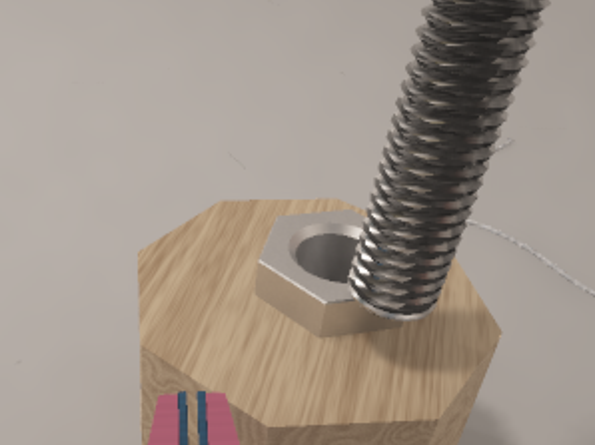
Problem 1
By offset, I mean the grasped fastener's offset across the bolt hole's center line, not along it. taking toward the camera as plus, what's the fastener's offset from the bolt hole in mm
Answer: +16.7 mm
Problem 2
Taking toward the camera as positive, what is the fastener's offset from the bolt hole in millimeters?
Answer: 16.7 mm
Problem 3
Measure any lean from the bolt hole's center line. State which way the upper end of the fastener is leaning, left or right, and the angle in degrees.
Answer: Right, 3 degrees
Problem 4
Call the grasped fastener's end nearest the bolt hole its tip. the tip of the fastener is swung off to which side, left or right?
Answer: left
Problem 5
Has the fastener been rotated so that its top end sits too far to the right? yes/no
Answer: yes
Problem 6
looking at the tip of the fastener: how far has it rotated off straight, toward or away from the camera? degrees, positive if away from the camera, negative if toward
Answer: -3°
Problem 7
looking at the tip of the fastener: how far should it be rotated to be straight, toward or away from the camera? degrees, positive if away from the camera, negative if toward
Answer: +3°
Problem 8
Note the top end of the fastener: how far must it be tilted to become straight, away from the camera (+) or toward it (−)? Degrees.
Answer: -3°
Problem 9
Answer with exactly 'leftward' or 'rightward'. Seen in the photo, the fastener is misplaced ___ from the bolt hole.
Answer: rightward
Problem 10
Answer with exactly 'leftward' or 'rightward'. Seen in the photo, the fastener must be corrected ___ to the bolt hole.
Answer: leftward
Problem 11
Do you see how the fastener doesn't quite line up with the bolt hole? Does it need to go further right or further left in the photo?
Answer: It needs to go further left.
